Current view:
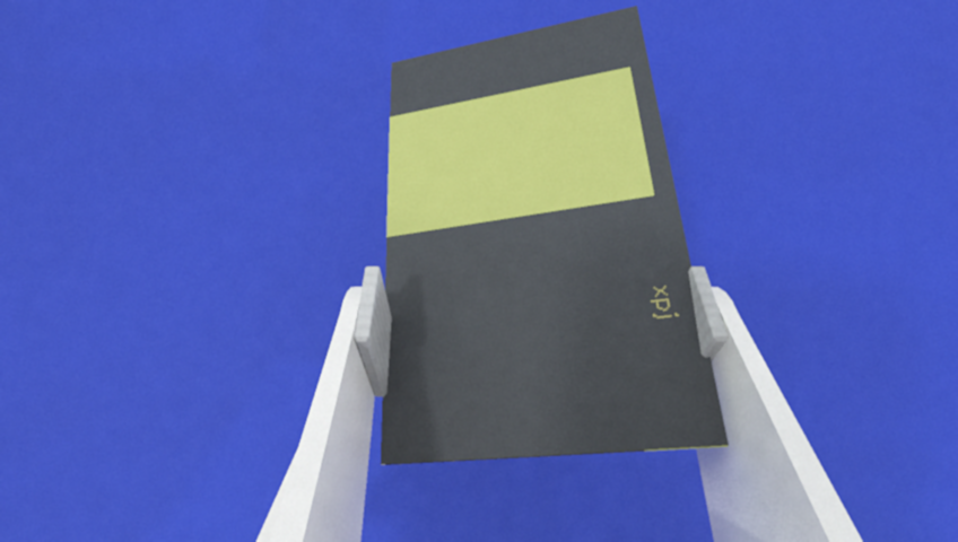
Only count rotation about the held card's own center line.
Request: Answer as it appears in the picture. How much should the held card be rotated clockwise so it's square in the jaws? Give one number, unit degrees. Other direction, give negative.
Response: 15
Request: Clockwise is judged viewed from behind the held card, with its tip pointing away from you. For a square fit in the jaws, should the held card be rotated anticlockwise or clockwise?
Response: Clockwise
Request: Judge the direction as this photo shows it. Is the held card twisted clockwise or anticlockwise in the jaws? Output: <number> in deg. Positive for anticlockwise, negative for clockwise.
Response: 15
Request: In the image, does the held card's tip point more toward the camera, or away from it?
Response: Away
